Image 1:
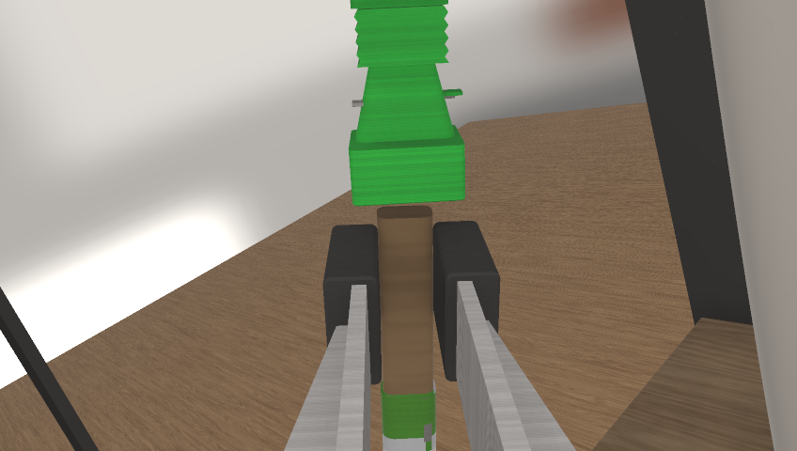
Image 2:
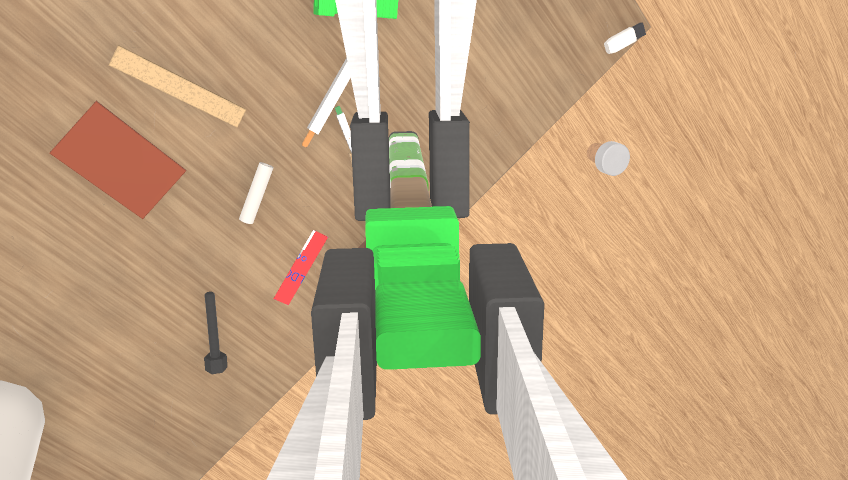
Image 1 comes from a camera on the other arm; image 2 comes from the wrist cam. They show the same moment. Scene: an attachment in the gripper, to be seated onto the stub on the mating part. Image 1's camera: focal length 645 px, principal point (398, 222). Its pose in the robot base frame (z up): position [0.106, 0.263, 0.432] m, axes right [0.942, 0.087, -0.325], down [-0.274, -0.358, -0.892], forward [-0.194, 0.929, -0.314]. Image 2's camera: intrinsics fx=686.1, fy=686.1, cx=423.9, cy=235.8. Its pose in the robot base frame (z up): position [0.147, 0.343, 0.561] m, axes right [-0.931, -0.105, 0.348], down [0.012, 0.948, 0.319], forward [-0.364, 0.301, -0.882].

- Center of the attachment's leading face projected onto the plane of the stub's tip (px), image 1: (407, 208)
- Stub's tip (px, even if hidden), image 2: (412, 228)
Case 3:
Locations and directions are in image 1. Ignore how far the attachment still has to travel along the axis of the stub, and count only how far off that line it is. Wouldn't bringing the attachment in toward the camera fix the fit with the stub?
Yes
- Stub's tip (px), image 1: (404, 211)
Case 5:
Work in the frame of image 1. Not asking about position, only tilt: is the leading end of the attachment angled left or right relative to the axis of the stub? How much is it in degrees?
1 degree right
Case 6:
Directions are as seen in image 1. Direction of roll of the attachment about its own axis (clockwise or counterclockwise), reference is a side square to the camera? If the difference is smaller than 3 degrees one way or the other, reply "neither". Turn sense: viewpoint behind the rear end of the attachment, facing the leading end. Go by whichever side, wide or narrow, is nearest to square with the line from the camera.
neither
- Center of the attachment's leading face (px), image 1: (407, 189)
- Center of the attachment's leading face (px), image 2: (410, 241)
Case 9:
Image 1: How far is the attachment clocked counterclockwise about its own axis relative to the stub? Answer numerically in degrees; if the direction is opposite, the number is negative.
0
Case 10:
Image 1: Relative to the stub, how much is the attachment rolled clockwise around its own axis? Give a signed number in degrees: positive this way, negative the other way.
0
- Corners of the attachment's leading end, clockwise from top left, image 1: (354, 179), (455, 173), (466, 200), (352, 207)
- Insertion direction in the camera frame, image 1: [0.02, 0.93, 0.36]
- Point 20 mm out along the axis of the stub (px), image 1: (402, 124)
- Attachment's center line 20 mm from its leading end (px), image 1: (403, 101)
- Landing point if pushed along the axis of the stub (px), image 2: (410, 236)
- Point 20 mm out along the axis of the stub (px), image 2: (415, 251)
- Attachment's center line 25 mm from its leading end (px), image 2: (416, 273)
